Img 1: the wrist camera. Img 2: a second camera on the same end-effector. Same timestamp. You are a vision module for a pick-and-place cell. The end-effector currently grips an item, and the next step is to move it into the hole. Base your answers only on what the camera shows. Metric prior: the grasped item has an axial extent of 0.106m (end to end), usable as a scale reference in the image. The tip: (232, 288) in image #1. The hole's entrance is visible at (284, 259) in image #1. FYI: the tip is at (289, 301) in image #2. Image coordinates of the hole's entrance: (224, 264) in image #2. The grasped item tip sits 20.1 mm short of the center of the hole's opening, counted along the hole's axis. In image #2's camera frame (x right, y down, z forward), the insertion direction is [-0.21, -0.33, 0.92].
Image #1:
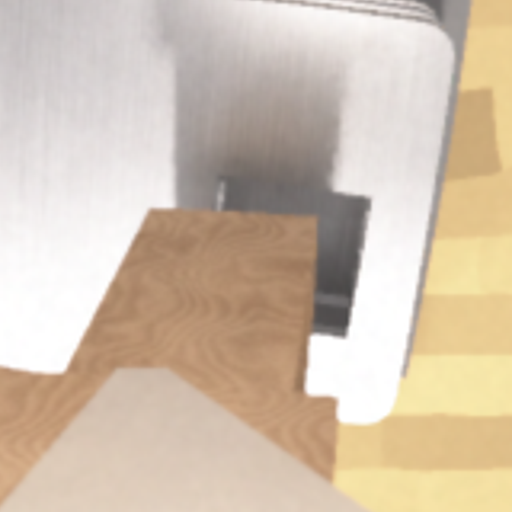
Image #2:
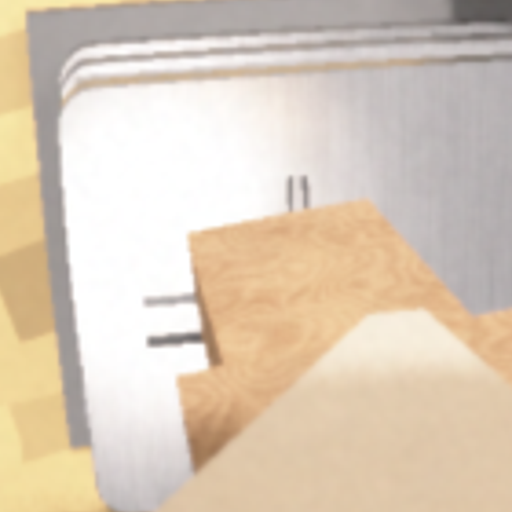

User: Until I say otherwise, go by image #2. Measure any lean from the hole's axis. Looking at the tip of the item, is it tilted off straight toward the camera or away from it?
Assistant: Away

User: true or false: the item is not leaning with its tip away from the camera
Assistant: false

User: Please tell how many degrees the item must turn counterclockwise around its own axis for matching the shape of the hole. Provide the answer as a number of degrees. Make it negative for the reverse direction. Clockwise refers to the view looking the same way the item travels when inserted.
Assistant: -5.3

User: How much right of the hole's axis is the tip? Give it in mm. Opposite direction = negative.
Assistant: +8.6
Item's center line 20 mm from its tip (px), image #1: (218, 336)
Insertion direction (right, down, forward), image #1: [0.23, -0.36, 0.91]
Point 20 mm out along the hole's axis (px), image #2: (237, 306)
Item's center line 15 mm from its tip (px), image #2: (304, 332)
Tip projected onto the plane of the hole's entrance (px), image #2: (271, 258)
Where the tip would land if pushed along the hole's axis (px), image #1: (242, 254)
